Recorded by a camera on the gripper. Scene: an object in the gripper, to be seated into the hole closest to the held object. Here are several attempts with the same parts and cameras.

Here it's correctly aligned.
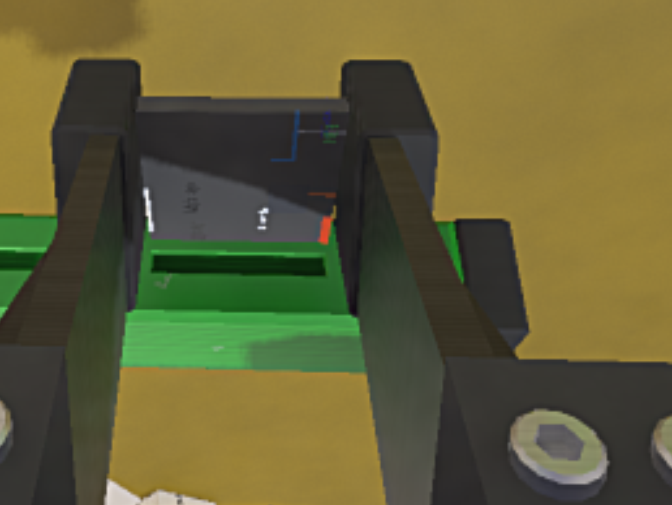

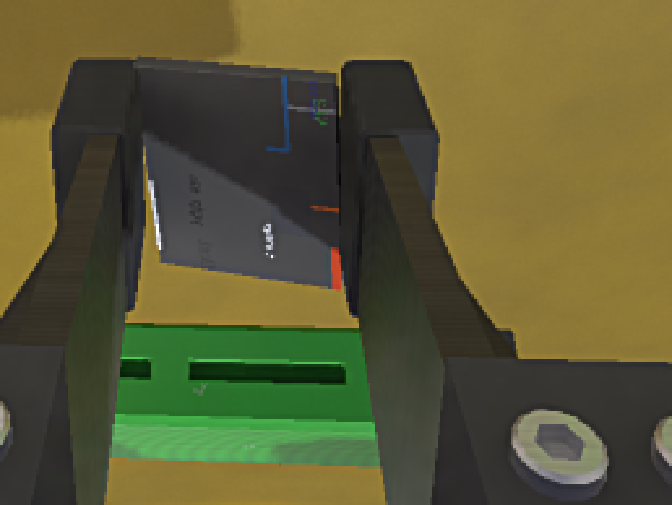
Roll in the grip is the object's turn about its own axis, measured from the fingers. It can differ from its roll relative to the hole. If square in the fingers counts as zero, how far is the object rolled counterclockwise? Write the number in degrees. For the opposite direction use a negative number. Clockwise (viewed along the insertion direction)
-14.2

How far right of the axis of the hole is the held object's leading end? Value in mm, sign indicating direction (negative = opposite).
-3.3

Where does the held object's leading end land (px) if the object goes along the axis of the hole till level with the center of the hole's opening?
[246, 372]

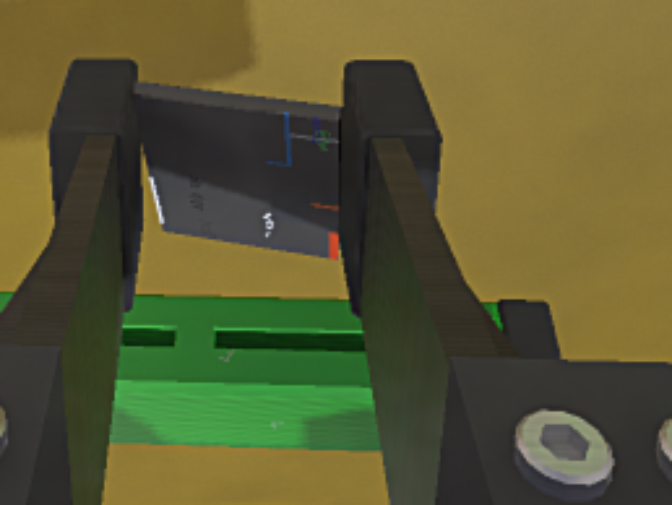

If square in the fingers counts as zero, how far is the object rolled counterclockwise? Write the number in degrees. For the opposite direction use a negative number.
-11.3

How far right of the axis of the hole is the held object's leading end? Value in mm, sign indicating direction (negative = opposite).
-7.4

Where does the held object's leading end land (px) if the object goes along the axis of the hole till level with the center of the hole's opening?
[247, 337]

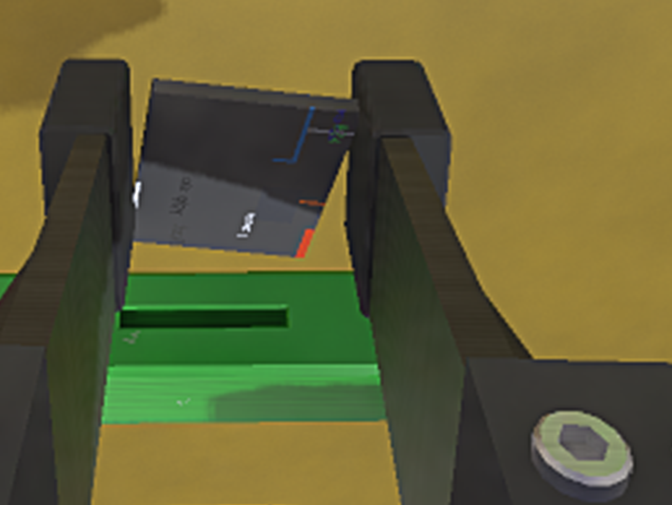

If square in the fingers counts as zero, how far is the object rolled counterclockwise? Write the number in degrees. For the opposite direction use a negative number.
0.4

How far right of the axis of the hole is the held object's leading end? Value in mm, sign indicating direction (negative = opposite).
0.5

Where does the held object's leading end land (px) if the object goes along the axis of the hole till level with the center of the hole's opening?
[208, 304]

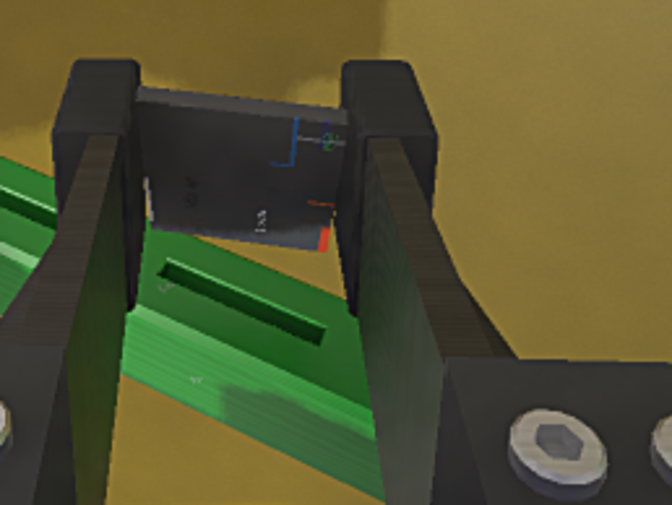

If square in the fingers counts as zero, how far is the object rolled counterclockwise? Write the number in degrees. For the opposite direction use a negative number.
-7.1

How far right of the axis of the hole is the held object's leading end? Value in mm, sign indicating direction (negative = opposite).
-0.8

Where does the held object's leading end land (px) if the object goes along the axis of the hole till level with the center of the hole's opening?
[235, 287]

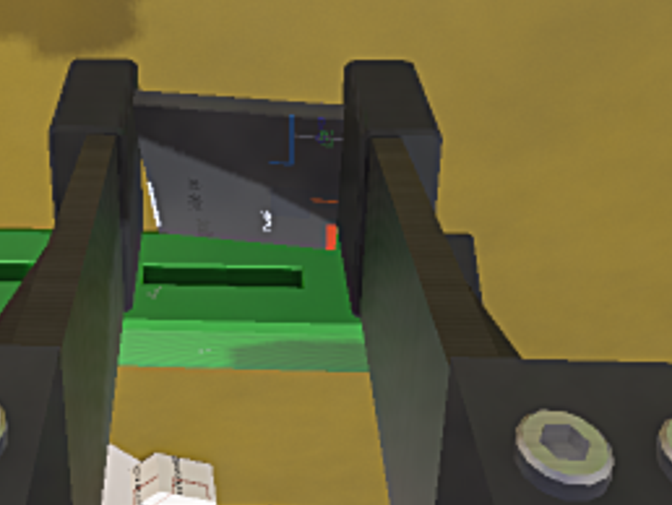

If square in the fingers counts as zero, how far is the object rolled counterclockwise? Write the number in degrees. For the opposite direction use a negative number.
-6.3

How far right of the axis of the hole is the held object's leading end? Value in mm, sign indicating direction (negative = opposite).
3.4

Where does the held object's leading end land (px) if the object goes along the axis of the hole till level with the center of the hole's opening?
[243, 295]

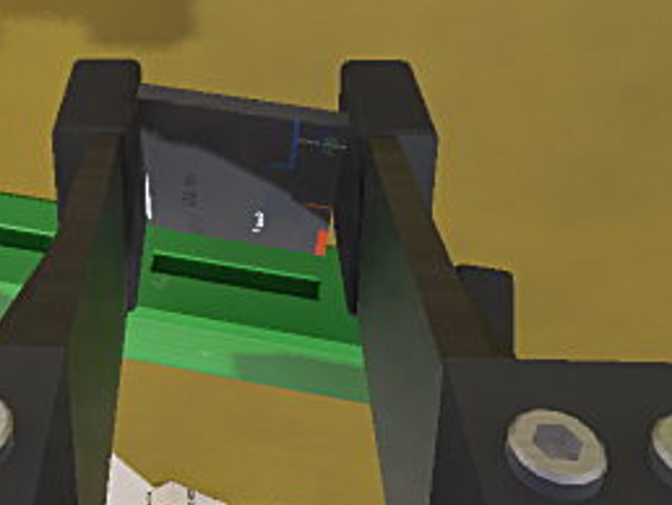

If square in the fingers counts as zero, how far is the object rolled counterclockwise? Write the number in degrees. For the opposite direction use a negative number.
-8.8

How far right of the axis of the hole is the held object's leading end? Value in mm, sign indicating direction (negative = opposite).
0.0

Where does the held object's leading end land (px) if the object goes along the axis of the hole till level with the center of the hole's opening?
[234, 276]
